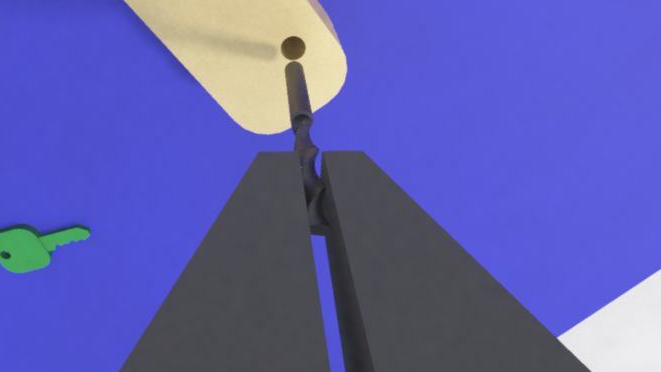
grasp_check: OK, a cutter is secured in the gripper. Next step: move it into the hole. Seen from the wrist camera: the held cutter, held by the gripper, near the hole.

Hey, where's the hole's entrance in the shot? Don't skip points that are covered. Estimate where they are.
x=293, y=48

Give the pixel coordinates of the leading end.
x=293, y=69

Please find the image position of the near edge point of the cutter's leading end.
x=292, y=62

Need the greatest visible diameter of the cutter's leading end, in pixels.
15 px

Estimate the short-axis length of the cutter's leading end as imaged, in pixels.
14 px

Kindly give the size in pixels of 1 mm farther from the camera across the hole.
3.9

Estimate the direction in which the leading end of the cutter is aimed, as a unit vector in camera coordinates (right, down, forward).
[0.00, -0.54, 0.84]

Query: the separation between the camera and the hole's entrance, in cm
13.1 cm

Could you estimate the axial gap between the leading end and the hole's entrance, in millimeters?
7.5 mm

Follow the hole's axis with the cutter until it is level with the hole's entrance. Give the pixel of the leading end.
x=292, y=57

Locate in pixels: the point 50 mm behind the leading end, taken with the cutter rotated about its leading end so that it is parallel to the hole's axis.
x=313, y=193

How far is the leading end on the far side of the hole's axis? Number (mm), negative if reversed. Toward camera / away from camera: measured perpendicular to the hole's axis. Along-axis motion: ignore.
2.3

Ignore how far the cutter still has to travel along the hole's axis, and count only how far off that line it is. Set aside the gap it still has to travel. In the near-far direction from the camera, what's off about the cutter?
It's too far from the camera.
